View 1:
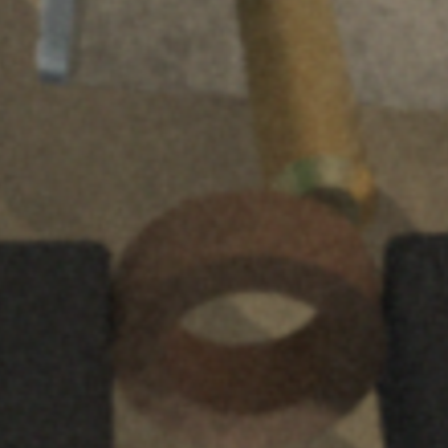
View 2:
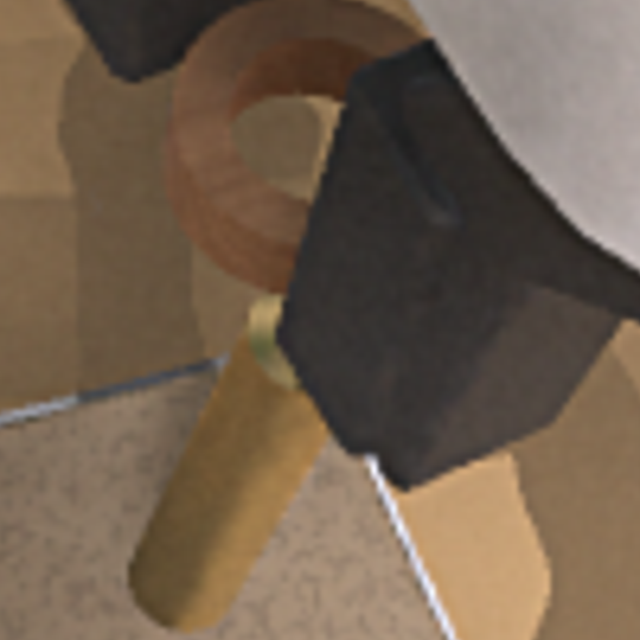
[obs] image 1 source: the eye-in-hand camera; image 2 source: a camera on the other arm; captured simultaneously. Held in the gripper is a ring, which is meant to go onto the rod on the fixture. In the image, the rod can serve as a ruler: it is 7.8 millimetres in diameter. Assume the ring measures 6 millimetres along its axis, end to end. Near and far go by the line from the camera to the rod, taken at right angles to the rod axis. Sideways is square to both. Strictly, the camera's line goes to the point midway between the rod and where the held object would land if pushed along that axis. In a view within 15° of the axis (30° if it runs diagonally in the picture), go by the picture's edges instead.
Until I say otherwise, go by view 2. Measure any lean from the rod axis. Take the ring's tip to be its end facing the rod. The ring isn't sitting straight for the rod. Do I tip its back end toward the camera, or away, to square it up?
Away

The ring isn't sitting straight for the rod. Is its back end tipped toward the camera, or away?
Toward

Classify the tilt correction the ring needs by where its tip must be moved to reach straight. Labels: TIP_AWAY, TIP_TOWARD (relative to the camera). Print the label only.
TIP_TOWARD

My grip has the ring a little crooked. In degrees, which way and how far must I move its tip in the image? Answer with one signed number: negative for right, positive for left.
5°

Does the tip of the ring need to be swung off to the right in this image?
No.

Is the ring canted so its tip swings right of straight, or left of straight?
Right

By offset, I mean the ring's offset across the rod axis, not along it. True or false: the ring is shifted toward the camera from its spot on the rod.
False

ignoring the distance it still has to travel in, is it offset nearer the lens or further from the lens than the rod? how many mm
further from the lens, 4.1 mm

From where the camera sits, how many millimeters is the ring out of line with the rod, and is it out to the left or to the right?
4.6 mm, to the left

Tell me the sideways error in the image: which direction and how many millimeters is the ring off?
Left, 4.6 mm

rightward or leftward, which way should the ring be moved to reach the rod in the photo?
rightward
